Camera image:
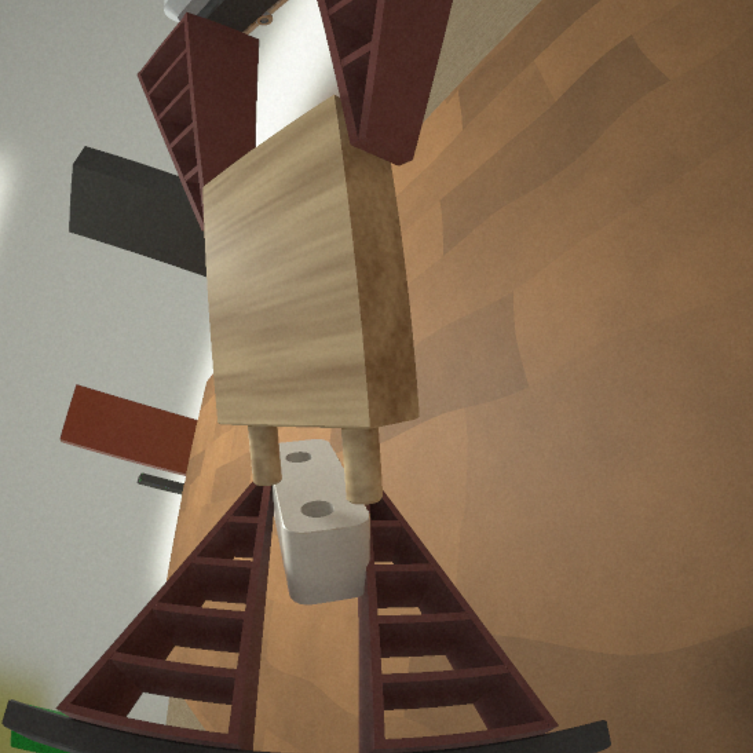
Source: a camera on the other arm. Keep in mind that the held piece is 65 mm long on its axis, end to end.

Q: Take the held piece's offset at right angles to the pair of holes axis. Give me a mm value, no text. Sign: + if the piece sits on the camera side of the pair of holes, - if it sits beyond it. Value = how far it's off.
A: 17.4
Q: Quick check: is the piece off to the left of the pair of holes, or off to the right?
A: It's off to the right.
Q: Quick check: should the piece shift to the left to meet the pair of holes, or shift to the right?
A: It should shift to the left.
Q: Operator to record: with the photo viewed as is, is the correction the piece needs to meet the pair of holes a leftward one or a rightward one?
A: Leftward
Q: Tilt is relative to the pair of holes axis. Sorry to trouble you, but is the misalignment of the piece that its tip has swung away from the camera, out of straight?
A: No
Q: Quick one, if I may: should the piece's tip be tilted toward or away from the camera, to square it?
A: Away
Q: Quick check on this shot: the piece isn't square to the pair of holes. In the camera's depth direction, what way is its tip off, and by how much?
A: Toward the camera, 14.3°
